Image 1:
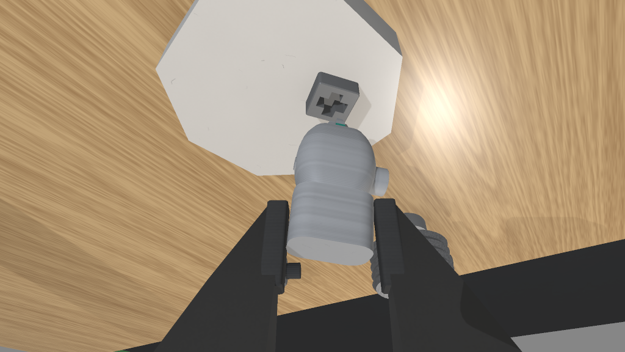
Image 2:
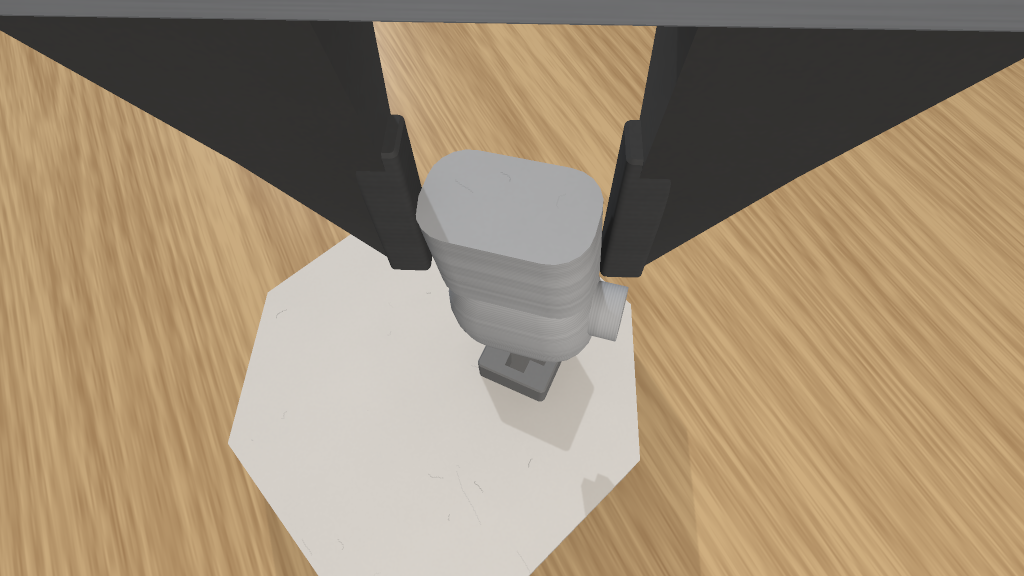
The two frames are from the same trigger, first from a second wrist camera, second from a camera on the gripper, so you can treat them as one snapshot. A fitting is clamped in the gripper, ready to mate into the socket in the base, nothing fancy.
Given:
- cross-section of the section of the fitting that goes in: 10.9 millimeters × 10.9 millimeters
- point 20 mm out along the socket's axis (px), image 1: (333, 139)

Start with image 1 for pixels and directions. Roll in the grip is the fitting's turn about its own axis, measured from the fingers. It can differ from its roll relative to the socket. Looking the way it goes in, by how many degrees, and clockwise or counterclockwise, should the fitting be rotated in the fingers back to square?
It should be rotated 14° counterclockwise back to square.

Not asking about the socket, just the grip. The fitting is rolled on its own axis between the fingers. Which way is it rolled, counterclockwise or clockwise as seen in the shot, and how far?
Clockwise, 14°
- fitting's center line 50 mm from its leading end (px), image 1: (329, 239)

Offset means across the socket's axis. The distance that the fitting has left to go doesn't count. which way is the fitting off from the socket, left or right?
right

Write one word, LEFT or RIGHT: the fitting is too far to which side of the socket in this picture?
RIGHT

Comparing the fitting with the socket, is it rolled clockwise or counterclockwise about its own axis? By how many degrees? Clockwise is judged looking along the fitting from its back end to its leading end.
counterclockwise, 8°
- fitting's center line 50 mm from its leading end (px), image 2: (510, 219)
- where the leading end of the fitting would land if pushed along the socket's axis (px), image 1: (336, 107)

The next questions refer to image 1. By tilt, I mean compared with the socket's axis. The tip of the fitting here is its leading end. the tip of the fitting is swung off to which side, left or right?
right

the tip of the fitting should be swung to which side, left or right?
left
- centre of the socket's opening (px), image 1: (332, 105)
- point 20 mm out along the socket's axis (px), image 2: (525, 312)

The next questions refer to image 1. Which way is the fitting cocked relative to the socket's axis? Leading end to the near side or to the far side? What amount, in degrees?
near side, 3°

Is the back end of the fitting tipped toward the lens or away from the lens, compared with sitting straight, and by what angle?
Away from the lens, 3°
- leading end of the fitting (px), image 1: (337, 124)
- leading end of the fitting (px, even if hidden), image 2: (533, 334)
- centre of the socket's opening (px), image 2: (524, 347)
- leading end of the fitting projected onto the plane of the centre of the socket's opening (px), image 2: (532, 351)

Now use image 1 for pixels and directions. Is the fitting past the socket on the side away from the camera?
Yes
